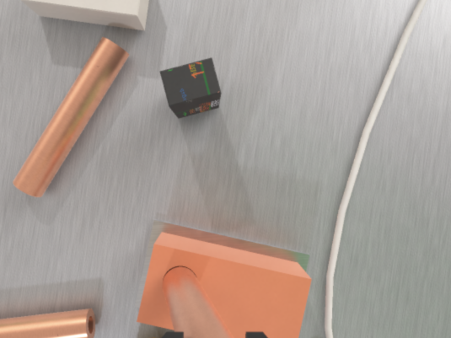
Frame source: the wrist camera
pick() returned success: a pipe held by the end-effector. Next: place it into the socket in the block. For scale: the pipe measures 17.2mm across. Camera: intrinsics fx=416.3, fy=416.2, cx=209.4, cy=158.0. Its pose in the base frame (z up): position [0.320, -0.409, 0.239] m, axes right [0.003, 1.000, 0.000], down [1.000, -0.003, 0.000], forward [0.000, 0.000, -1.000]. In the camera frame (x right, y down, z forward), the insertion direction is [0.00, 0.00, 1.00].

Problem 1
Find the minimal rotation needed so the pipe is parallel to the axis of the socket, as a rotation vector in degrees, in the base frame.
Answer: [11, 1, 0]

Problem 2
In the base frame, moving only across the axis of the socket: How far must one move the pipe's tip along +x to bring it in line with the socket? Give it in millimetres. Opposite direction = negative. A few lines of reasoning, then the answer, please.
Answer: Move right ≈ 0.0 mm, along [0.23, 0.97, 0.00]
Move farther from the camera ≈ 0.1 mm, along [0.97, -0.23, 0.00]
x: 0.0 × 0.23 + 0.1 × 0.97 = 0.1 mm
Answer: 0.1

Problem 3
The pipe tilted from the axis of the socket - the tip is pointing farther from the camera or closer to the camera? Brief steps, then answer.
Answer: Tip at [179, 284]
50 mm back along its center line: [197, 323]
If it were straight, that would be at [169, 326]
The difference has a component of 7.9 px closer to the camera
At about 2.74 px/mm, that's 7.9 / 2.74 = 2.9 mm
Its rear end leans asin(2.9 / 50) = 3° that way, so its tip points farther from the camera
Answer: farther

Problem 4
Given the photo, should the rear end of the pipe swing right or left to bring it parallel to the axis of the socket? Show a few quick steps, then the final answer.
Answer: Tip at [179, 284]
50 mm back along its center line: [197, 323]
If it were straight, that would be at [169, 326]
The difference has a component of 25.7 px right
At about 2.74 px/mm, that's 25.7 / 2.74 = 9.4 mm
Its rear end leans asin(9.4 / 50) = 11° that way, so its tip points left
Answer: left

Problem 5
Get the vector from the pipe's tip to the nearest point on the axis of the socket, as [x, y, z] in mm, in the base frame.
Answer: [0.1, 0.0, 0.0]

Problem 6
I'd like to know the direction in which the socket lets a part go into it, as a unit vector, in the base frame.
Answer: [0.00, 0.00, -1.00]

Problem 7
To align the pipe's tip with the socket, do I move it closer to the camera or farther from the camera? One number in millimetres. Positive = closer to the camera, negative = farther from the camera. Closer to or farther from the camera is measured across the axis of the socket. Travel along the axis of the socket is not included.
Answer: -0.1

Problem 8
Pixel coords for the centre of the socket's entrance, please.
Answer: [180, 283]

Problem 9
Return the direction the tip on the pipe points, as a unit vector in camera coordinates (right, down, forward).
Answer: [-0.20, 0.01, 0.98]

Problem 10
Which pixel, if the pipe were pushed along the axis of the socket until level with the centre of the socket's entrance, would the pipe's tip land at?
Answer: [180, 283]

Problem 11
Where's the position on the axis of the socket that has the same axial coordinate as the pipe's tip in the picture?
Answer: [179, 284]

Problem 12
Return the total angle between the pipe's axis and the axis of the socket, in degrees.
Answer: 11°
